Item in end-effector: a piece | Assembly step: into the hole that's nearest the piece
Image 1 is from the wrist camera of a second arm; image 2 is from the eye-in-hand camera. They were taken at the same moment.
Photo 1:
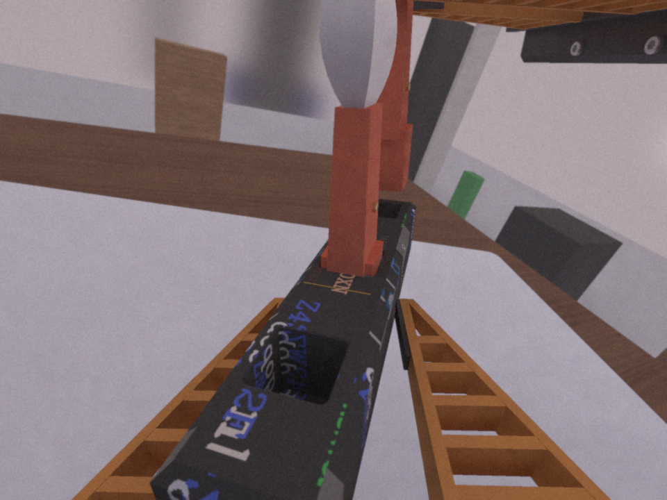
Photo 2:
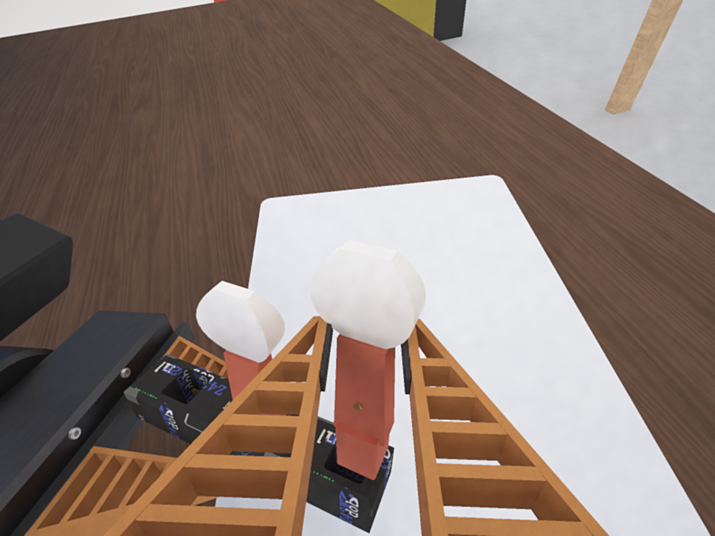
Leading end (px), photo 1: (386, 184)
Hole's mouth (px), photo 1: (378, 208)
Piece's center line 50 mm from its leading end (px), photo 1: (395, 37)
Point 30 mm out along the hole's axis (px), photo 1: (385, 129)
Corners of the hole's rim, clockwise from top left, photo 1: (363, 200), (401, 204), (396, 218), (354, 213)
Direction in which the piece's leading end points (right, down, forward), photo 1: [0.01, 0.88, 0.48]
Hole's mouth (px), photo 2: (350, 457)
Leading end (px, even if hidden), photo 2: (363, 454)
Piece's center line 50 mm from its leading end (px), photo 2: (365, 361)
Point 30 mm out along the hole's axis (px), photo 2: (351, 411)
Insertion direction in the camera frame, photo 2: [-0.02, 0.82, 0.57]
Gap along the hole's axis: 8.3 mm
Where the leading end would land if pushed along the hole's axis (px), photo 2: (362, 465)
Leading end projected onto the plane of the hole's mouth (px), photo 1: (384, 204)
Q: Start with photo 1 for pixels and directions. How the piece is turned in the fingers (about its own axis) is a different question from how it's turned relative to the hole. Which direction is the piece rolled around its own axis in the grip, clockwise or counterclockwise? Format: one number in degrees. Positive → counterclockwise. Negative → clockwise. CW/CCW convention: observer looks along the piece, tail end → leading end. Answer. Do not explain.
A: -22.3
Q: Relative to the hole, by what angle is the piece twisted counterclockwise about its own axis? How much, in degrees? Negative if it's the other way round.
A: -1.0
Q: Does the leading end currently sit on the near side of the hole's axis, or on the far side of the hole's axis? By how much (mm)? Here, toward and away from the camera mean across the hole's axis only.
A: Far side, 5.5 mm
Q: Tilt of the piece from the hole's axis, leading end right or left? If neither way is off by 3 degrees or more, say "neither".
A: neither
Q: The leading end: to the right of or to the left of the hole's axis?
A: Right
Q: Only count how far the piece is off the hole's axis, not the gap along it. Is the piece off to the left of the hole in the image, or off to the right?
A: It's off to the right.
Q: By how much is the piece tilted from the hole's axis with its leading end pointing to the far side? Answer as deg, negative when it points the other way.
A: 1.1
